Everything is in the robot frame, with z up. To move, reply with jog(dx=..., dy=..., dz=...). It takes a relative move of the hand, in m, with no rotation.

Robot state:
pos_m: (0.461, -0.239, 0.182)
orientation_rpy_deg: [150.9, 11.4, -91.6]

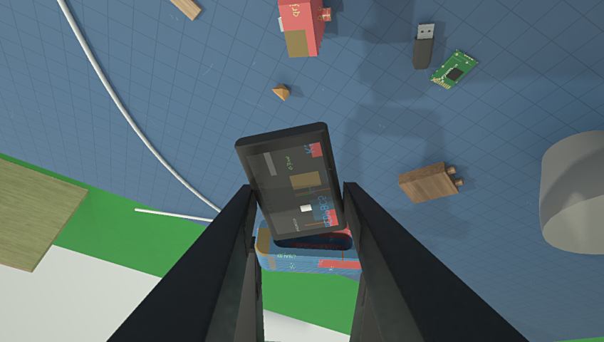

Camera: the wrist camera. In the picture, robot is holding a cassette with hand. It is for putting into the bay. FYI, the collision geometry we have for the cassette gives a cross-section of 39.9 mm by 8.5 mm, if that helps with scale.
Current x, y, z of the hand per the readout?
(0.461, -0.239, 0.182)
